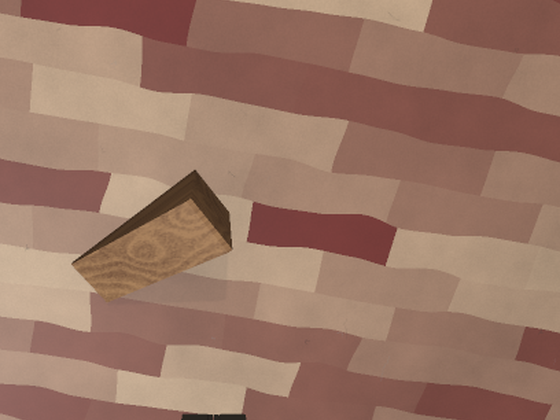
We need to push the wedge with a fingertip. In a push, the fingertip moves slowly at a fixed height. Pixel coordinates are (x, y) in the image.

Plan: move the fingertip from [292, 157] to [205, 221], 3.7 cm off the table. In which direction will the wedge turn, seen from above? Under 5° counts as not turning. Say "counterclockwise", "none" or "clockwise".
none
